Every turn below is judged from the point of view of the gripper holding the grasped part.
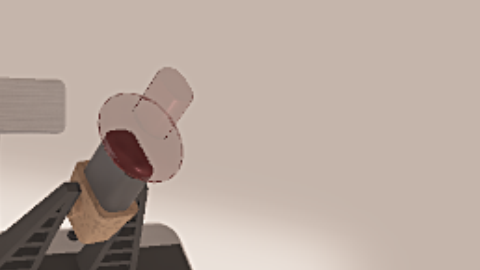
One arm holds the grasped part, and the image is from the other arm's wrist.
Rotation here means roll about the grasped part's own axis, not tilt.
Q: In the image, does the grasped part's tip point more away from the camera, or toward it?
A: toward
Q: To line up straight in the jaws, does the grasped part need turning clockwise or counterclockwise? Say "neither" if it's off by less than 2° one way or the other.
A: counterclockwise
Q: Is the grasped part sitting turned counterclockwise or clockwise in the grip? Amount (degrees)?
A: 7.7° clockwise
